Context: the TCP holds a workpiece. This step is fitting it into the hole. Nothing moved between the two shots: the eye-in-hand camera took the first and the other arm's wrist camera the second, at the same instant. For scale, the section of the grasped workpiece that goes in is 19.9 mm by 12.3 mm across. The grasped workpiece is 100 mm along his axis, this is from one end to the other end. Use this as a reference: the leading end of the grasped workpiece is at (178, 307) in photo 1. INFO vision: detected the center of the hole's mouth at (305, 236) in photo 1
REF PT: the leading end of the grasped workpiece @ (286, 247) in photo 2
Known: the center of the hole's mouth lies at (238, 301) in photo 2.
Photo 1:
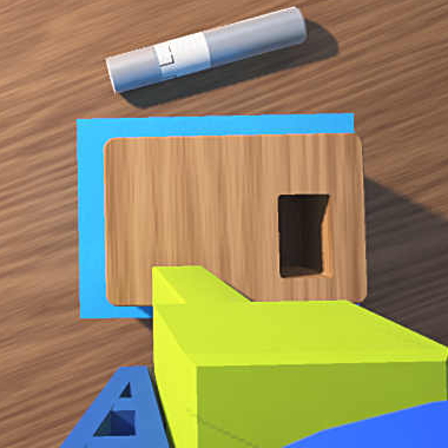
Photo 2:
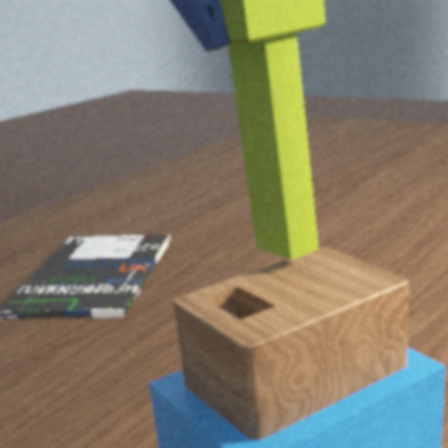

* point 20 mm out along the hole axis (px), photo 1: (329, 241)
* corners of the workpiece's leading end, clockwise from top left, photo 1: (152, 266), (203, 265), (204, 348), (153, 349)
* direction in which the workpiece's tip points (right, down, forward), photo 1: [-0.02, 0.01, 1.00]
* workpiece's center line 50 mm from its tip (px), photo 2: (268, 100)
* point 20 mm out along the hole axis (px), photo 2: (233, 240)
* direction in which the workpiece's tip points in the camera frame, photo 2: [0.13, 0.90, 0.41]
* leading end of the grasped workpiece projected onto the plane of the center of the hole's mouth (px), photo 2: (287, 259)
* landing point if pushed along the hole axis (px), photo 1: (176, 305)
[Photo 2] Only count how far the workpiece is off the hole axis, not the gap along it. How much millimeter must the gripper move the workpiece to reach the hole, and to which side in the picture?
17 mm to the left
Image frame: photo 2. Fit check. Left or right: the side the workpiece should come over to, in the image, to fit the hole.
Left
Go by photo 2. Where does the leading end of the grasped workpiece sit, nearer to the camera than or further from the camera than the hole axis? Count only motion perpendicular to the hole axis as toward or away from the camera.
further
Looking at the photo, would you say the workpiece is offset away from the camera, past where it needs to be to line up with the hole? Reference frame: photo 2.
Yes
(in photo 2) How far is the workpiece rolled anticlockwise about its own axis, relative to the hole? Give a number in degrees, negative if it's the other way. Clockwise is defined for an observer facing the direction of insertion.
0.0
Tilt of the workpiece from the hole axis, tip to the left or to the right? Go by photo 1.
left
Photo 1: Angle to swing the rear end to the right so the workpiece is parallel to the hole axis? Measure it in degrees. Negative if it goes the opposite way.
-3.3
